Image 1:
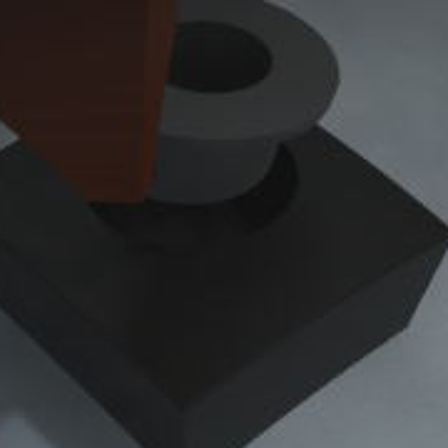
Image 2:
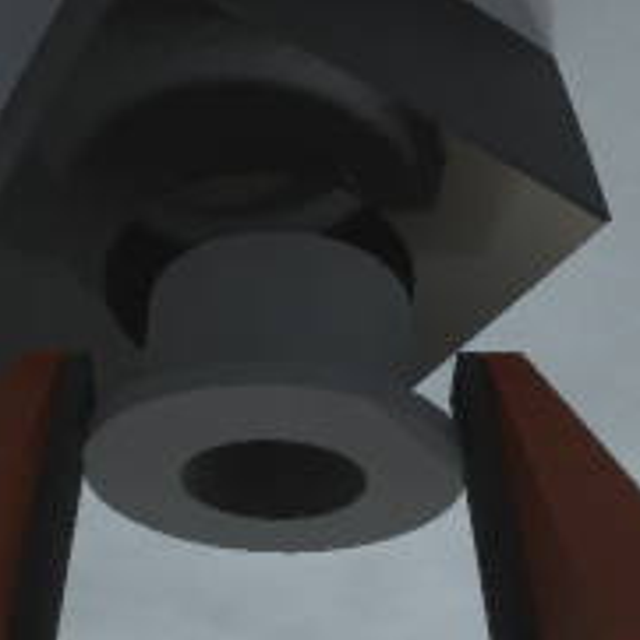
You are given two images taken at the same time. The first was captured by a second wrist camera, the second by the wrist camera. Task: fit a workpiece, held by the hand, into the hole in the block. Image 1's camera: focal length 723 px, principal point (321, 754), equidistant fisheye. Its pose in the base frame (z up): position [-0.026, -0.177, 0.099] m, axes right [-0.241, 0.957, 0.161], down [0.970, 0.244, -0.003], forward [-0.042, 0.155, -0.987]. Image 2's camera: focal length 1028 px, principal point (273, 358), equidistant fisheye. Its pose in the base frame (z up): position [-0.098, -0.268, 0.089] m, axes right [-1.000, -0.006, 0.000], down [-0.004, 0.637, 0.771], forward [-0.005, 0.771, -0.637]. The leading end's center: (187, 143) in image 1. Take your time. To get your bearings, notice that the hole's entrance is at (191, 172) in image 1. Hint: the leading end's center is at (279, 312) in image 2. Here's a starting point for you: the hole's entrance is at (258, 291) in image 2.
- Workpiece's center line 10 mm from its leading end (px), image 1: (198, 91)
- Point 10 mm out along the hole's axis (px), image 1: (193, 119)
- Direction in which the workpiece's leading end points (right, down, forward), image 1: [-0.27, -0.06, 0.96]
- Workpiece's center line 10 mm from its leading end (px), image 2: (276, 413)
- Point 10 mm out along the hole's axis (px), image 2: (257, 378)
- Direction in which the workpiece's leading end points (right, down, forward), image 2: [0.03, -0.85, 0.53]
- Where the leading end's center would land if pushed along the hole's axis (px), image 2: (279, 282)
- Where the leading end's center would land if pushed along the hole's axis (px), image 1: (187, 162)
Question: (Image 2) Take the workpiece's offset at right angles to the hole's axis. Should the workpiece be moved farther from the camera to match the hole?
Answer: Yes
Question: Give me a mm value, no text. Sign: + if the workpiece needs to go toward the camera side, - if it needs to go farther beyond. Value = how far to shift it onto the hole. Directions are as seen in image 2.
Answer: -1.2
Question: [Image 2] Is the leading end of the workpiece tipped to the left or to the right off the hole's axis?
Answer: Right
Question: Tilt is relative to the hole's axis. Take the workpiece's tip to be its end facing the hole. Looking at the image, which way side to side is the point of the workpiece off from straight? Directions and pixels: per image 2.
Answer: Right
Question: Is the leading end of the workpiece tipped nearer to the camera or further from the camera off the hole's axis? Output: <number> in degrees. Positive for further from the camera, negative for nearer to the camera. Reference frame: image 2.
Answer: -7
